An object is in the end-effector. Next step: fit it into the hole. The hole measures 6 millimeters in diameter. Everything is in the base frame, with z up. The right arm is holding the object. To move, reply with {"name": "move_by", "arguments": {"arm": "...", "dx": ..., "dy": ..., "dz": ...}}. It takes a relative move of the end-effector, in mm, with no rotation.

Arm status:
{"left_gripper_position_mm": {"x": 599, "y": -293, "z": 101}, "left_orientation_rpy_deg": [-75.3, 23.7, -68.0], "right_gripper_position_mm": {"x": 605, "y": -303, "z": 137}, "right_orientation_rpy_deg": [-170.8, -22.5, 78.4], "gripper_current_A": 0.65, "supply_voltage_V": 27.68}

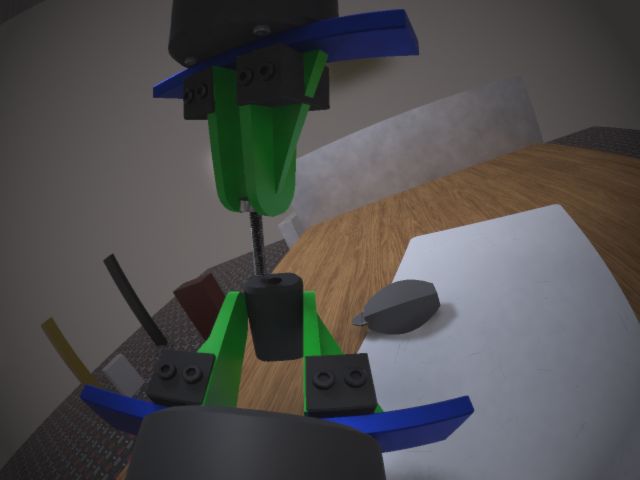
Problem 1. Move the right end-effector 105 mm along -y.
{"name": "move_by", "arguments": {"arm": "right", "dx": 0, "dy": -105, "dz": 0}}
